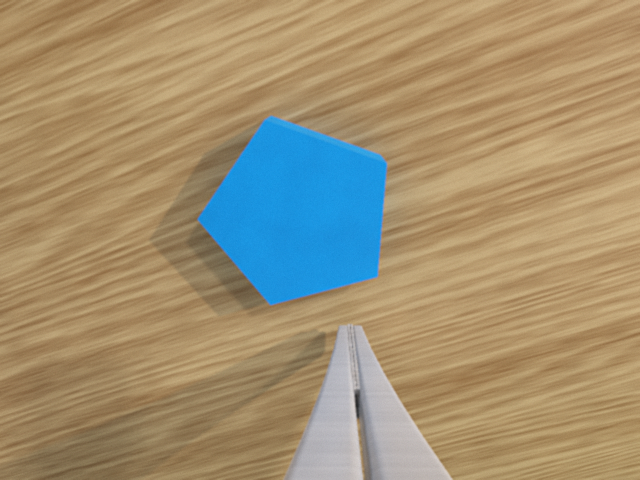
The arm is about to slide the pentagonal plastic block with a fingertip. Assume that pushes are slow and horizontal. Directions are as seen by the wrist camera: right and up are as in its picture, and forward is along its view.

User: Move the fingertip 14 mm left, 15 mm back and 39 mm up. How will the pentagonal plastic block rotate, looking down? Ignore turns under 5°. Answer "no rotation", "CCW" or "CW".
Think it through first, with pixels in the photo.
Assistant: The push goes from (349, 336) to (311, 234).
In the photo, it goes mostly up.
The center of mass is at (300, 214).
The push's line passes through the center of mass.
Pushing up, through the center of mass, slides it with almost no turn.
Answer: no rotation

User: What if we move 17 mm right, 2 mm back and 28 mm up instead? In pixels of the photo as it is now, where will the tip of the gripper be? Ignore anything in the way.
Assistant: (395, 264)
